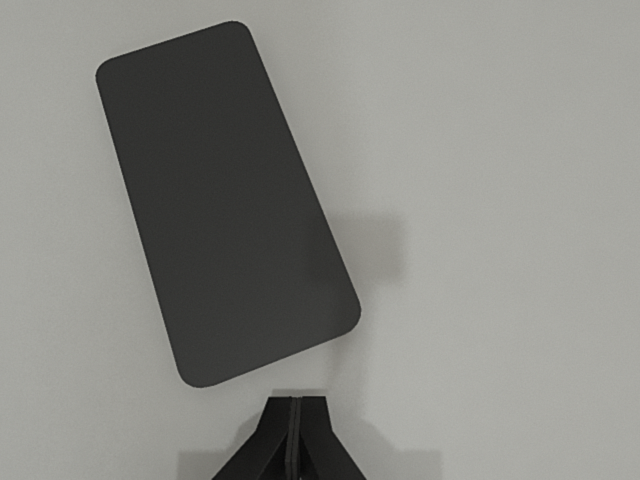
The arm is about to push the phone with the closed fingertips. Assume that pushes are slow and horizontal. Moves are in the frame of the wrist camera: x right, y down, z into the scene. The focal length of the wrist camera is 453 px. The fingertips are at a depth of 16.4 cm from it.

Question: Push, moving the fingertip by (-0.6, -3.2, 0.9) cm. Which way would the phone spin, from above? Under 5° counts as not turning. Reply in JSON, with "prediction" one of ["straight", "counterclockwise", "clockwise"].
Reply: {"prediction": "straight"}
